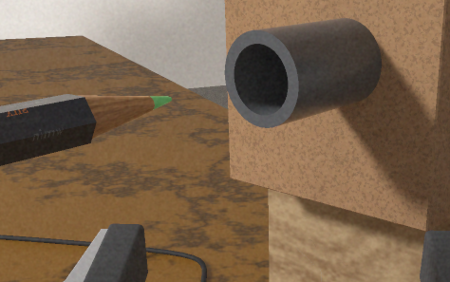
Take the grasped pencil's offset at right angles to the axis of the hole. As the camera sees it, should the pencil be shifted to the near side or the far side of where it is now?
the far side

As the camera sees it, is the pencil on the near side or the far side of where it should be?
the near side
